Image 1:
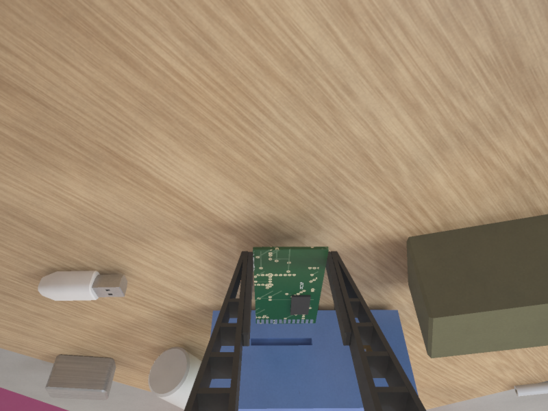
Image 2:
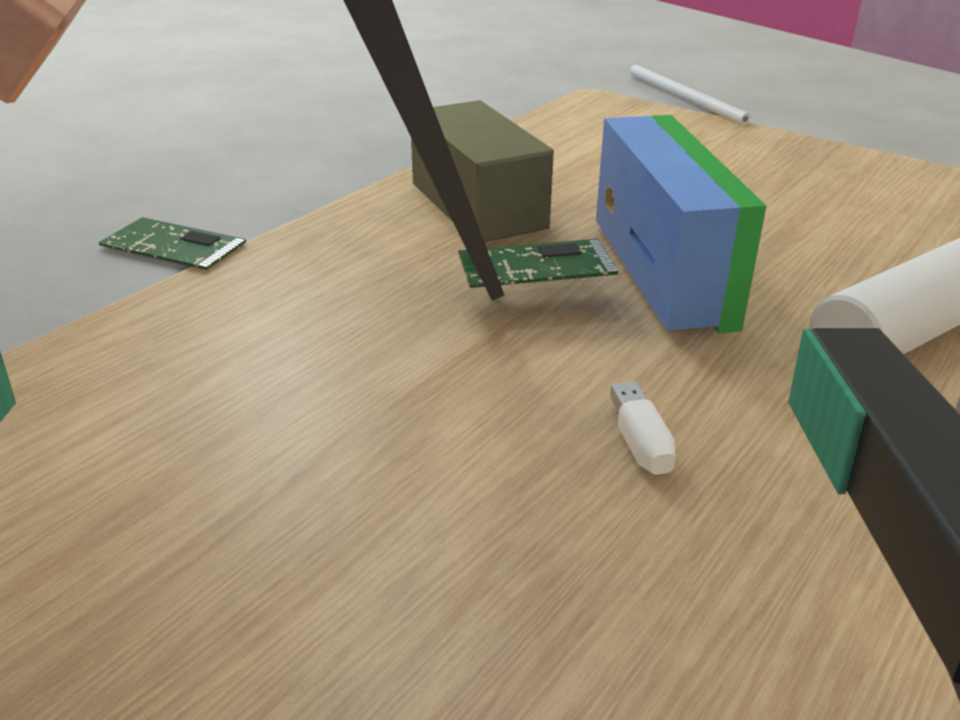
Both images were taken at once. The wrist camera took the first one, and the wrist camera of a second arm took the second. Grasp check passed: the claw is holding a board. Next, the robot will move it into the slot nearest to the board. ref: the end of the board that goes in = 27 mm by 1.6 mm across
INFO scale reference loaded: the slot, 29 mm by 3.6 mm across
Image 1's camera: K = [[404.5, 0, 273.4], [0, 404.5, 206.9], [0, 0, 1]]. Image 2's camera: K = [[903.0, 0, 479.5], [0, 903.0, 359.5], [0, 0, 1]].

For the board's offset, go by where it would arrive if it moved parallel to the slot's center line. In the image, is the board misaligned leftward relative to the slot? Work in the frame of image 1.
No
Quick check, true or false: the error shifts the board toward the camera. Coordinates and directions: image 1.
False
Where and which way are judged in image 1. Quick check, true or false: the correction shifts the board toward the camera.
True
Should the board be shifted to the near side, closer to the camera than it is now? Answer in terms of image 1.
Yes
